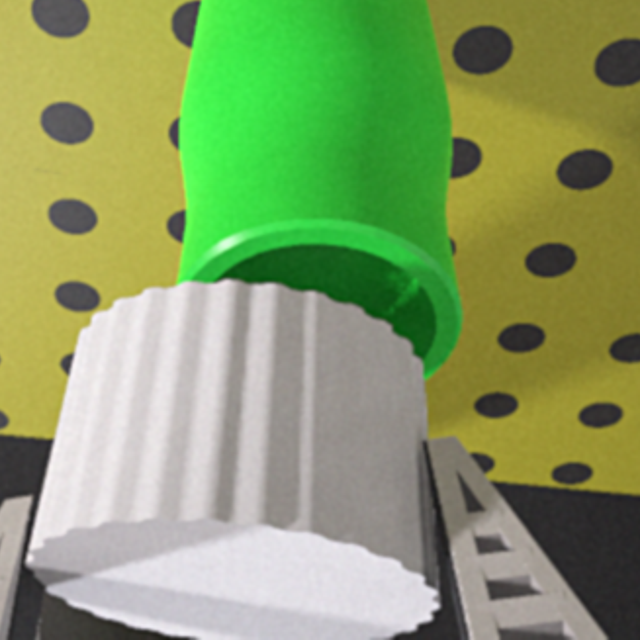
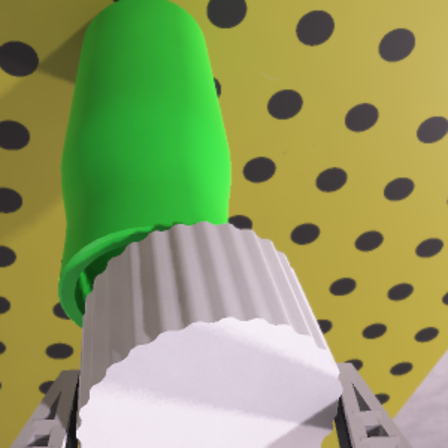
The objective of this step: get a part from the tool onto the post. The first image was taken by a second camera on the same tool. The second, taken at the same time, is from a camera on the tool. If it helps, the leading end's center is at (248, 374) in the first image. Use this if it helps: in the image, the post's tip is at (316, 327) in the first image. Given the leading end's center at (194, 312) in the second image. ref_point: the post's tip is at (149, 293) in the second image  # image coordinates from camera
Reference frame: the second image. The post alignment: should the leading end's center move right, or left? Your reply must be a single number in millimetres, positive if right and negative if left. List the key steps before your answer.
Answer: Leading end at (194, 312), post at (149, 293)
Gap along the axis ≈ 7.3 mm
Pushed straight on, it lands at (191, 287)
Its miss has a component of 42.1 px right
Scale that way ≈ 3.89 px/mm
Offset = 42.1 / 3.89 = 10.8 mm
Answer: -10.8

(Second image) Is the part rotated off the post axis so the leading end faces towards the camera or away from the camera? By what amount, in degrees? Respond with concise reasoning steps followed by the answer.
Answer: Leading end at (194, 312)
20 mm back along its center line: (206, 379)
If it were straight, that would be at (201, 390)
The difference has a component of 8.7 px towards the camera
At about 2.57 px/mm, that's 8.7 / 2.57 = 3.4 mm
Its tail end leans asin(3.4 / 20) = 10° that way, so its leading end points away from the camera
Answer: 10 degrees away

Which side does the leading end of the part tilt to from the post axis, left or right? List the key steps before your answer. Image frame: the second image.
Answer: Leading end at (194, 312)
20 mm back along its center line: (206, 379)
If it were straight, that would be at (201, 390)
The difference has a component of 5.3 px right
At about 4.62 px/mm, that's 5.3 / 4.62 = 1.1 mm
Its tail end leans asin(1.1 / 20) = 3° that way, so its leading end points left
Answer: Left
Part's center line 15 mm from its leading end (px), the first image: (240, 474)
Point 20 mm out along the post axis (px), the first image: (317, 443)
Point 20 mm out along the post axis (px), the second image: (151, 366)
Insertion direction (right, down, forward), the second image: [-0.11, -0.54, 0.83]
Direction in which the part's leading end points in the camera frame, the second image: [-0.17, -0.39, 0.90]
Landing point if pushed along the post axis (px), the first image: (250, 335)

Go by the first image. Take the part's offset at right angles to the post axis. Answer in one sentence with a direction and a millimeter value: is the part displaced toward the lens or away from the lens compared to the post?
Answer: It is displaced 2.6 mm away from the lens.

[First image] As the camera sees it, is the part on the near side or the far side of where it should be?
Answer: the far side

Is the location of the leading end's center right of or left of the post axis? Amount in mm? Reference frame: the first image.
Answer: 10.5 mm left

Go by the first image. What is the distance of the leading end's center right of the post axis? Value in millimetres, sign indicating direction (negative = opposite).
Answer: -10.5
